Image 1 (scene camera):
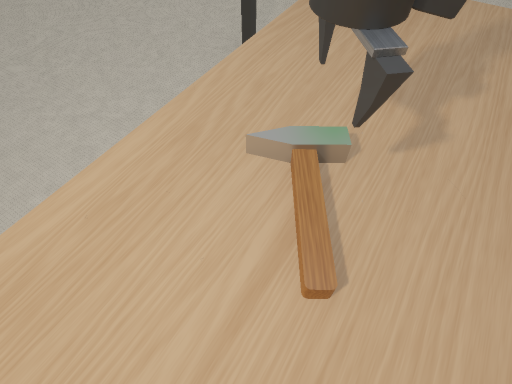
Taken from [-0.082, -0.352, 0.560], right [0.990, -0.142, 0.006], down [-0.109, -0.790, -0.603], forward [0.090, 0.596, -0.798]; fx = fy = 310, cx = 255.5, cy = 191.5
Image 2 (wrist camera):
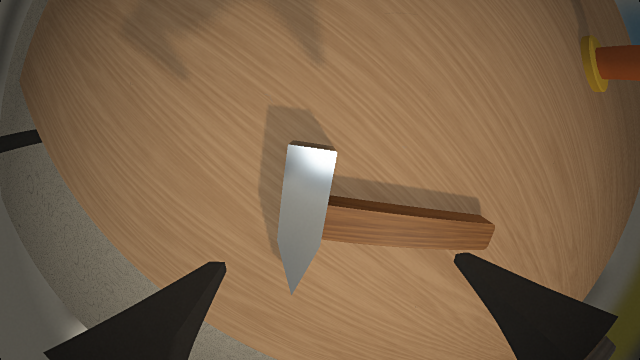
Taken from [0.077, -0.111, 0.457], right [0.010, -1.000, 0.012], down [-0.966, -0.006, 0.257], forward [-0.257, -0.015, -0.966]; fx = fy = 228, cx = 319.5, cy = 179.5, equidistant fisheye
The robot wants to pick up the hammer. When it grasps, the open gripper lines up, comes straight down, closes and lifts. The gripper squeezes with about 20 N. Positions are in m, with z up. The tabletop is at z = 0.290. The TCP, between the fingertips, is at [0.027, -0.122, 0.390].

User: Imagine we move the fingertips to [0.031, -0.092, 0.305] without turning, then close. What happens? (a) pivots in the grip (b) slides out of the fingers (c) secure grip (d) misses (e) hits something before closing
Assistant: c

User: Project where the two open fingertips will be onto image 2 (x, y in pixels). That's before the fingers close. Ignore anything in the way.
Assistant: [229, 188] and [353, 187]
